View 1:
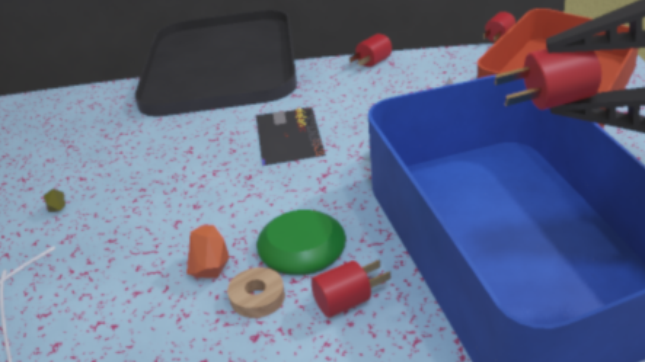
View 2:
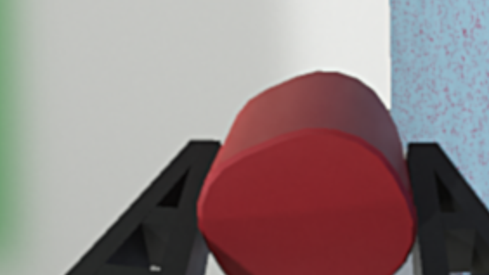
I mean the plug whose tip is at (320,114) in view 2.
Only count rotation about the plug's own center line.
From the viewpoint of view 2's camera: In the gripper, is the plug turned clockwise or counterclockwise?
Counterclockwise

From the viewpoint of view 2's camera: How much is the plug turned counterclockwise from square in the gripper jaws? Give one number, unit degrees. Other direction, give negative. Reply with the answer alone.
26
